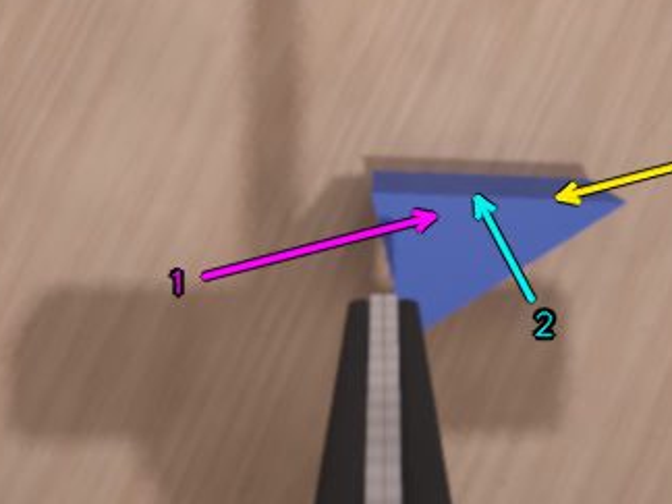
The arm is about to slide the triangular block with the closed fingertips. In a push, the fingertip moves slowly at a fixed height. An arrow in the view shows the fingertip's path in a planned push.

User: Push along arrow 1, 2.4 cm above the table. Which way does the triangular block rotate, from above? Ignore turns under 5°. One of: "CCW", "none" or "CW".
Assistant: CW
